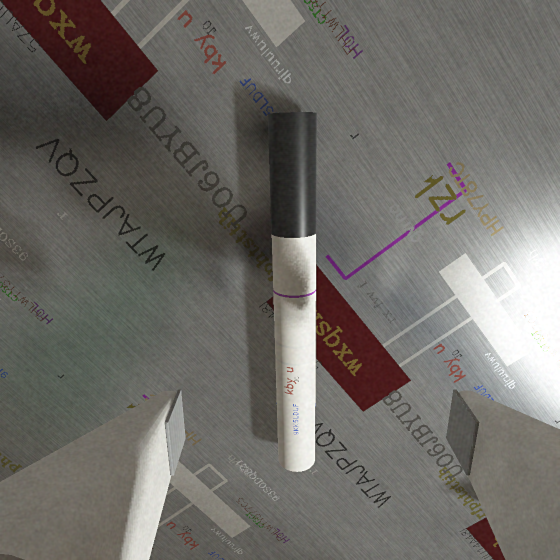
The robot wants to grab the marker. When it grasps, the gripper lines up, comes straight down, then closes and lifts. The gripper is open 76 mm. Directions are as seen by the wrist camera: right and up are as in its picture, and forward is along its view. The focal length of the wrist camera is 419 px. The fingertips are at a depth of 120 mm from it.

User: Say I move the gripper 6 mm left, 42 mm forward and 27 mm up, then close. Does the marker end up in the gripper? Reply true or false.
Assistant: true

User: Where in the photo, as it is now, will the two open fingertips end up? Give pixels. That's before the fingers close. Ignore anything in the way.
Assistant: (192, 309) and (389, 308)

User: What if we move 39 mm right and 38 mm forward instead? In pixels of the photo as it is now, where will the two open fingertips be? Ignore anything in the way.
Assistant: (310, 381) and (512, 381)

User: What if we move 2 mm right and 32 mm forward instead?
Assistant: (208, 385) and (417, 385)
